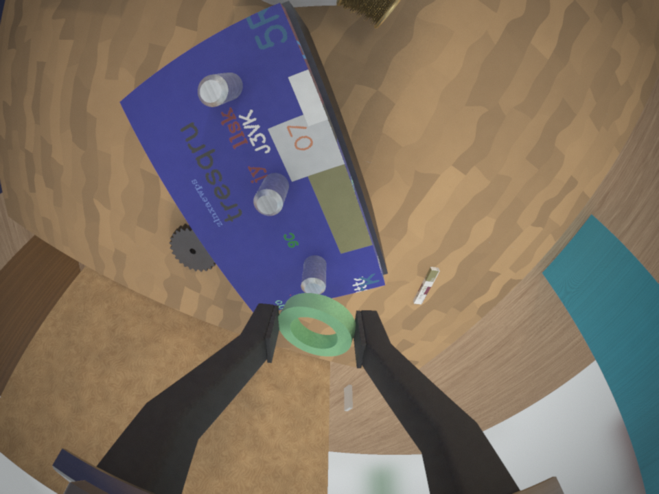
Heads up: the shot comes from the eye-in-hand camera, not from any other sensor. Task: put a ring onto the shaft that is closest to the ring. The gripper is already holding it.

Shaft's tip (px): x=313, y=289
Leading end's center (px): x=319, y=319
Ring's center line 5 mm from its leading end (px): x=315, y=330
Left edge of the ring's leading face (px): x=284, y=309
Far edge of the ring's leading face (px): x=317, y=340
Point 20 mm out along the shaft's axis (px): x=309, y=328
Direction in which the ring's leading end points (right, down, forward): [0.28, -0.55, 0.79]
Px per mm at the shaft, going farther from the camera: 1.7
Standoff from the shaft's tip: 18 mm
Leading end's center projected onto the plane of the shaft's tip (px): x=321, y=285
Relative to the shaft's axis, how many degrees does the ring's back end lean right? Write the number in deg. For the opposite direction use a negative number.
-15
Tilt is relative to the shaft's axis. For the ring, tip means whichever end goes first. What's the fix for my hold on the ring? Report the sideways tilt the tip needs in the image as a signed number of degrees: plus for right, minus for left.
-15°
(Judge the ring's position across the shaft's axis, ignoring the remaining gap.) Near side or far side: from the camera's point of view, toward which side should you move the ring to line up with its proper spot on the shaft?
Far side
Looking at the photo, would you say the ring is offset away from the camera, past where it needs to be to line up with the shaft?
No
